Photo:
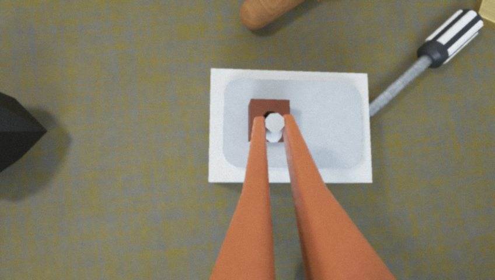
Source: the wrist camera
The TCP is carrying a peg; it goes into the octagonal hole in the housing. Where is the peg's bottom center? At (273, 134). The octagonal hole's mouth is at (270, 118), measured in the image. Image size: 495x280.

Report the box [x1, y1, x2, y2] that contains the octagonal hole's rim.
[263, 110, 278, 125]
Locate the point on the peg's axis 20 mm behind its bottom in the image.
(274, 127)
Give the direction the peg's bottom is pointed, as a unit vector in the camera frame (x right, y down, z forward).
[0.06, 0.14, 0.99]
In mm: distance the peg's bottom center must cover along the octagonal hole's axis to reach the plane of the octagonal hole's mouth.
Hard to tell when looking along the axis: about 1 to 19 mm. A look from the side would settle it.
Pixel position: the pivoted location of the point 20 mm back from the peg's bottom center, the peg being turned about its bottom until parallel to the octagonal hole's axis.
(281, 127)
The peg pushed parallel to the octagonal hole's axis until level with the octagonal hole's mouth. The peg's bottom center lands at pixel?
(271, 136)
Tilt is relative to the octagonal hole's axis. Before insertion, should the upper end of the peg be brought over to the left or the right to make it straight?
right
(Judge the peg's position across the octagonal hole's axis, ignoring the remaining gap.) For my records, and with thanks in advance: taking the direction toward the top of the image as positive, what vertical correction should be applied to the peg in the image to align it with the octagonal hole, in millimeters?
+9 mm
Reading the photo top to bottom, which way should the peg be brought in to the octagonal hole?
Toward the top
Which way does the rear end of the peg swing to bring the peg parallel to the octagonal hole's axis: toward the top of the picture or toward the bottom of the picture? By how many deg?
0.2° down
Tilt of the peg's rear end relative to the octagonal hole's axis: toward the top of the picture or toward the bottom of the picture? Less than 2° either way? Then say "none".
none
